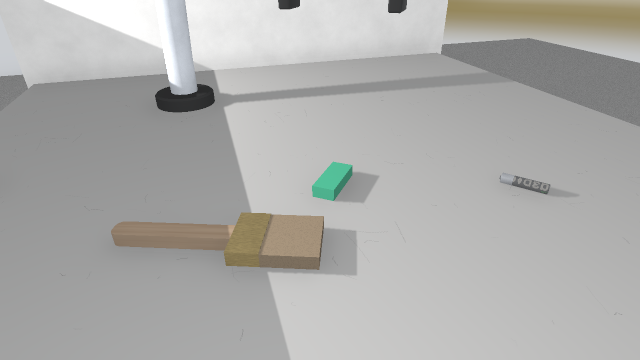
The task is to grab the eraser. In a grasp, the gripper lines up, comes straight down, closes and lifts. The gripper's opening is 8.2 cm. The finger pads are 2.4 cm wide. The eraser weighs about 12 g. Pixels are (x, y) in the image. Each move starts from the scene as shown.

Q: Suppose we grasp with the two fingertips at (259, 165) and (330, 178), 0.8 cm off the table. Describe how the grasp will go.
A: A finger hits the eraser on the way in.

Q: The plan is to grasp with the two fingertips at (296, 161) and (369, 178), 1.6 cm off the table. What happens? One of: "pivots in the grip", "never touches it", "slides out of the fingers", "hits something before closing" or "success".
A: never touches it

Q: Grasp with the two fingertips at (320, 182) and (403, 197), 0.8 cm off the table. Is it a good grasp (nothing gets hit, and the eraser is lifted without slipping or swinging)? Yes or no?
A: No

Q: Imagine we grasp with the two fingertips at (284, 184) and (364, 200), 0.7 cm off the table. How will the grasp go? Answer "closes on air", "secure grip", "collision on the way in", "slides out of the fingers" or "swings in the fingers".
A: secure grip

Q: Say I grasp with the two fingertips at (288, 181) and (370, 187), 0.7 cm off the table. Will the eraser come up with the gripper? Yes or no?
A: Yes

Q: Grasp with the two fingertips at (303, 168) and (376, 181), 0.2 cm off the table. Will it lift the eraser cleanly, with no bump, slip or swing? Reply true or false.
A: true

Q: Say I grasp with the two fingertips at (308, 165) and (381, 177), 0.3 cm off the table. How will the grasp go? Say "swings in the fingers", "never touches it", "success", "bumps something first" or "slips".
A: success

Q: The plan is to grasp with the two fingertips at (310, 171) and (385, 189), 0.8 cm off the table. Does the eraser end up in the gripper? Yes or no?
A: Yes

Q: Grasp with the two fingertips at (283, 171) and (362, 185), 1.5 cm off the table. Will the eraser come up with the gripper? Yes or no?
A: No
